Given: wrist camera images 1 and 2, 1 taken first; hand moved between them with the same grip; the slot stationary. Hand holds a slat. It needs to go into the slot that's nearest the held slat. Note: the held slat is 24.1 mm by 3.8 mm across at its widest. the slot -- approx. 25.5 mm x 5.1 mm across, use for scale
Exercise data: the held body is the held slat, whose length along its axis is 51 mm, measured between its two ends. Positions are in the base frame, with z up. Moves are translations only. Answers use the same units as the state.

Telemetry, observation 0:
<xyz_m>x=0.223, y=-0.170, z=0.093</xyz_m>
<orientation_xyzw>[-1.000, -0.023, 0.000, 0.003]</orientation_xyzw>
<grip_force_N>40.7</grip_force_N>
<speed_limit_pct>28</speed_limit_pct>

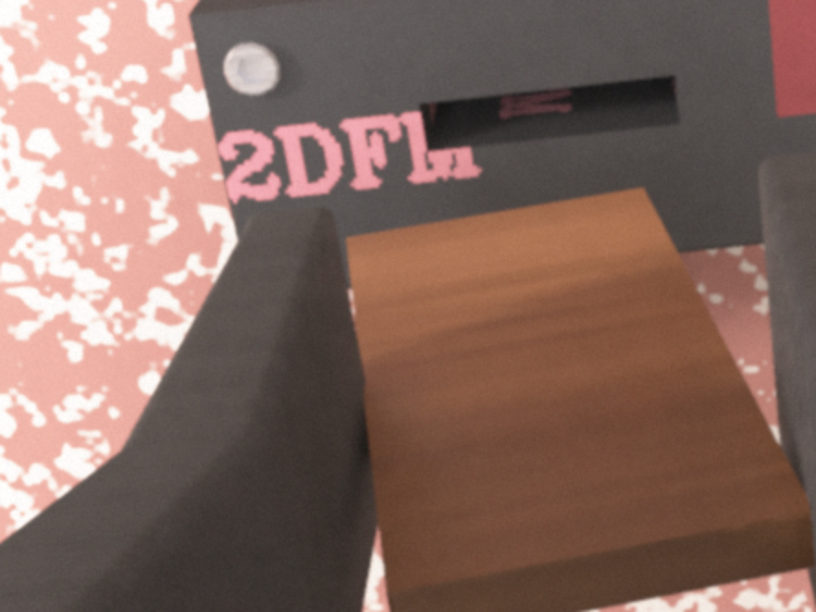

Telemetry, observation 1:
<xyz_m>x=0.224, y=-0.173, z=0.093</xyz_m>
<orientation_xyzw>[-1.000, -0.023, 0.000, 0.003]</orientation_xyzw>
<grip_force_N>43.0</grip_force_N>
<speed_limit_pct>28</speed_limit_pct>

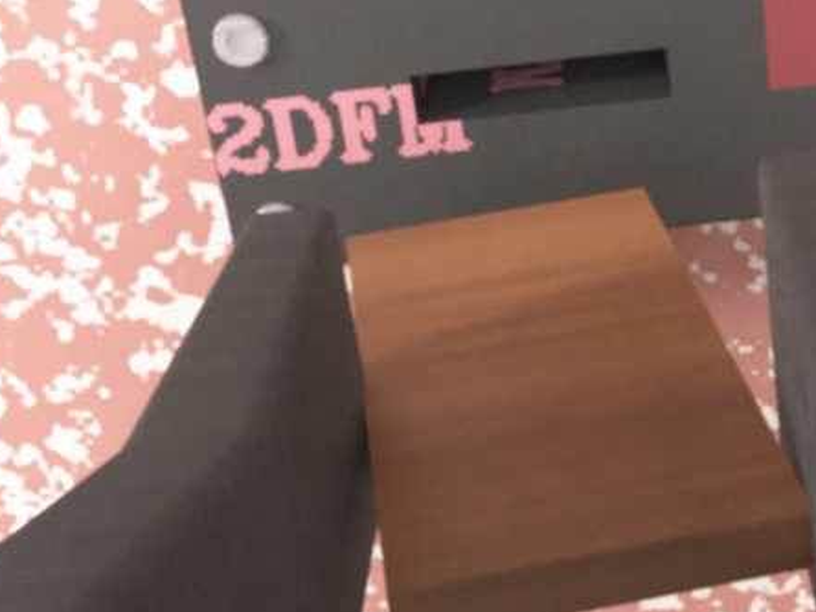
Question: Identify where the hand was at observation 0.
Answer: x=0.223, y=-0.170, z=0.093

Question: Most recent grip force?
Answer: 43.0 N

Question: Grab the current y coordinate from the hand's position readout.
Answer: -0.173
